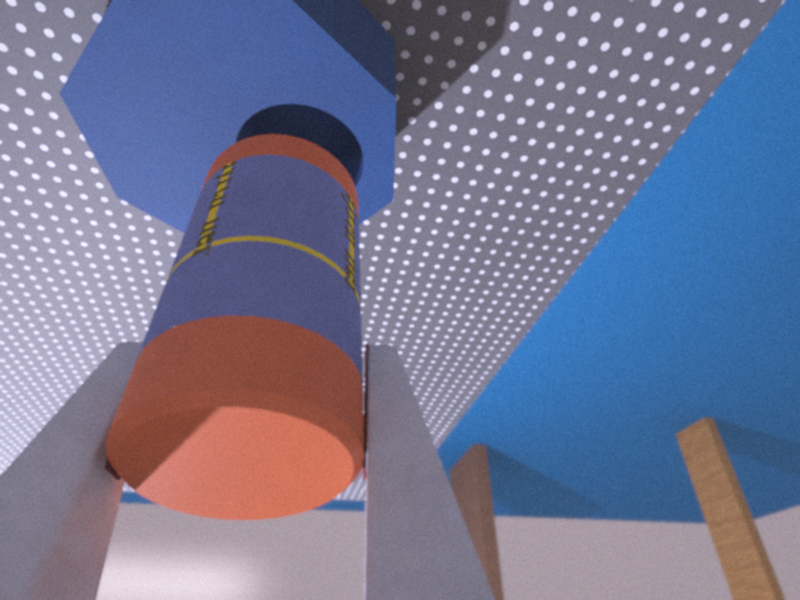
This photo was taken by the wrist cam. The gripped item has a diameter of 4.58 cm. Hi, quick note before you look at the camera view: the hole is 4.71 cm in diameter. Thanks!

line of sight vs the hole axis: 40°
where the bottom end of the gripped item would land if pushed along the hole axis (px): [296, 127]
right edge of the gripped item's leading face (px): [350, 213]
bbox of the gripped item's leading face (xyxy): [213, 137, 351, 253]
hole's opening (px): [300, 160]
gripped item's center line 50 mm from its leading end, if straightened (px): [260, 340]
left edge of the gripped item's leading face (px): [213, 187]
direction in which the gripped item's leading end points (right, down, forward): [-0.07, -0.70, 0.72]

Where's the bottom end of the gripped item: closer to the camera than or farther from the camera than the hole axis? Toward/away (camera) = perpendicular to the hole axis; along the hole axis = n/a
closer

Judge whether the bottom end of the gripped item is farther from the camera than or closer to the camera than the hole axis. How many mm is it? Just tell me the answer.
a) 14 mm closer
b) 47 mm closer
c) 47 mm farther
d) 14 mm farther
a

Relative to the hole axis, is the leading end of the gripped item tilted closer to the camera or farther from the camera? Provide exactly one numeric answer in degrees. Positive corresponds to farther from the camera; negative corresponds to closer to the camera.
+10

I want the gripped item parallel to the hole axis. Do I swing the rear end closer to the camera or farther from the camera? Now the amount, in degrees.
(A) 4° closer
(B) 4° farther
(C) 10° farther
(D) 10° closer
C
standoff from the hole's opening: 37 mm
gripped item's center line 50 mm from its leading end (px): [264, 318]
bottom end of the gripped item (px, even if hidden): [283, 201]
